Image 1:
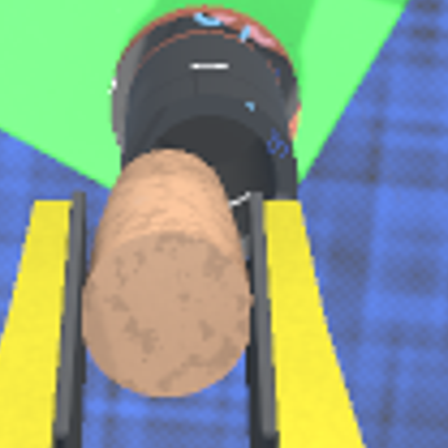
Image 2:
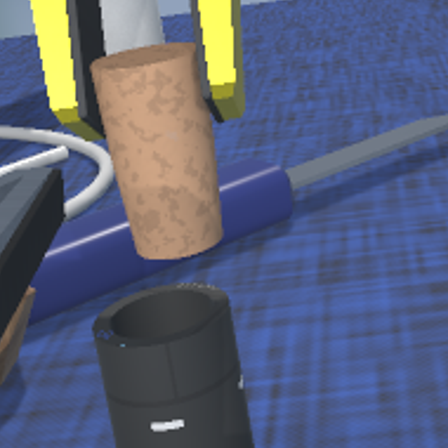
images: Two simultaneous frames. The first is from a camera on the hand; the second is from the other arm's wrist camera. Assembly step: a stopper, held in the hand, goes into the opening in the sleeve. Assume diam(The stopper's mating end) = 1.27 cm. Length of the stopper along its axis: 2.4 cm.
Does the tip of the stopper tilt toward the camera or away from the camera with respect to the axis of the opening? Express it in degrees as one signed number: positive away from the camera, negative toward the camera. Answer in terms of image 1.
0

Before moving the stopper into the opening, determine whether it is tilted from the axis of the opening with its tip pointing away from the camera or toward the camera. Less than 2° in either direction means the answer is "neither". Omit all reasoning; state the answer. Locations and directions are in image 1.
neither

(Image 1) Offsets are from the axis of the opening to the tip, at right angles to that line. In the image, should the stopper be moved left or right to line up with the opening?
Right

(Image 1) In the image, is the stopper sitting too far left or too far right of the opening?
Left

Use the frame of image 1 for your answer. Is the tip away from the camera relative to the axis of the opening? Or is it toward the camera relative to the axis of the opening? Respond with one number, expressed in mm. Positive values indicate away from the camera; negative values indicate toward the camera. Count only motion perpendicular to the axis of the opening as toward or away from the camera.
-0.9

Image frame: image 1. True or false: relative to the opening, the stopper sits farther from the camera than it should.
False

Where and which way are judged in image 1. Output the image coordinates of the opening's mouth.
(209, 181)

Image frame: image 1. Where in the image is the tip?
(167, 206)

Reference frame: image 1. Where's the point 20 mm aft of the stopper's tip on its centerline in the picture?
(166, 294)

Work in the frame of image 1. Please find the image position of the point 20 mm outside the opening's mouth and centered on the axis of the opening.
(213, 259)

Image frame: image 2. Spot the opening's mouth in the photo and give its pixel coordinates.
(161, 313)

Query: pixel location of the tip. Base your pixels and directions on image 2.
(180, 241)

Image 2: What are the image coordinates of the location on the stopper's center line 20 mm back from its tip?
(151, 87)

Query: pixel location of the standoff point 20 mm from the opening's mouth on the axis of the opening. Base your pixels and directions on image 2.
(133, 163)

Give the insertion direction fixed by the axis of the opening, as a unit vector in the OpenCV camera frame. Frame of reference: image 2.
[0.14, 0.97, 0.19]

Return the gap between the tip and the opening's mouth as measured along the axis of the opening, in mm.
9.4 mm

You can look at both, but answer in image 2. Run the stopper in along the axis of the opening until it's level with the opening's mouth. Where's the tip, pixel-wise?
(192, 310)

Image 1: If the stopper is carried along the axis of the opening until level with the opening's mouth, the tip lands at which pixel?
(167, 173)
